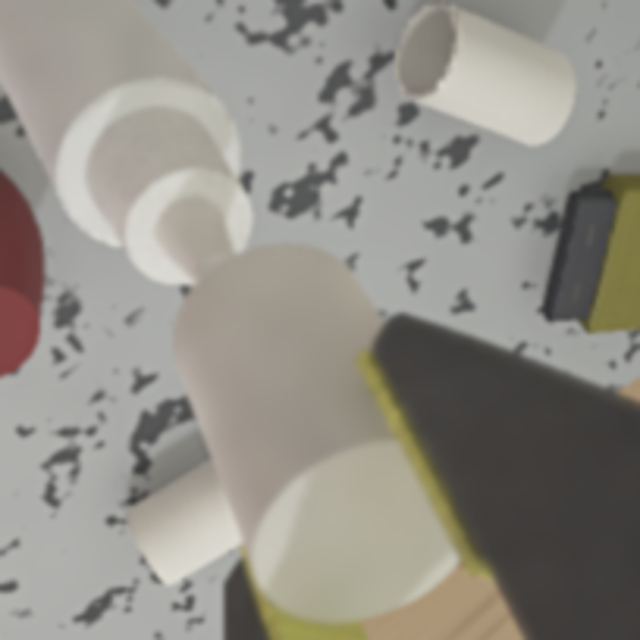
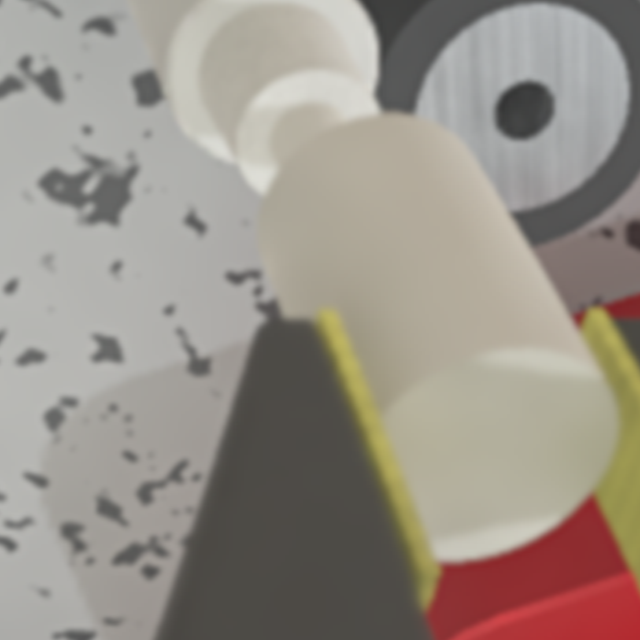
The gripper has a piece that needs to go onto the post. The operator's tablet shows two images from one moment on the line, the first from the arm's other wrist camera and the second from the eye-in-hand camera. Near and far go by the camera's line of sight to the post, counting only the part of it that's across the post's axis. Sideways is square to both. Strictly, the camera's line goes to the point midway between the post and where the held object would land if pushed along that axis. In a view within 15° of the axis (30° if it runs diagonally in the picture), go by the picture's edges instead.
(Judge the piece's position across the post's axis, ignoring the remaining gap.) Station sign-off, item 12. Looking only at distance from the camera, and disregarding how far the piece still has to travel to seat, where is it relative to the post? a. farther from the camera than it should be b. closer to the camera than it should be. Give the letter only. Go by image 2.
b
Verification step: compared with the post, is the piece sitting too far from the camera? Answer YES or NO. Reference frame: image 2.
NO
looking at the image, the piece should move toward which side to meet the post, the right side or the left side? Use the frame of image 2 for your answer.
the left side
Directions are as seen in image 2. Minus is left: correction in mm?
-2 mm
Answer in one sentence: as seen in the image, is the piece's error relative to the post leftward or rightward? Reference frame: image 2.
Its error is rightward.
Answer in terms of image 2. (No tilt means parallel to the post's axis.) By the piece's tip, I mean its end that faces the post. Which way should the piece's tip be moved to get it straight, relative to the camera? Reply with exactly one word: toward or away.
away
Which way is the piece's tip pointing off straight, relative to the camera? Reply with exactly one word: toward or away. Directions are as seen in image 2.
toward
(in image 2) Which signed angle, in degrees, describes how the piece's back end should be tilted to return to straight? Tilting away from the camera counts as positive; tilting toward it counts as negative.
-3.6°
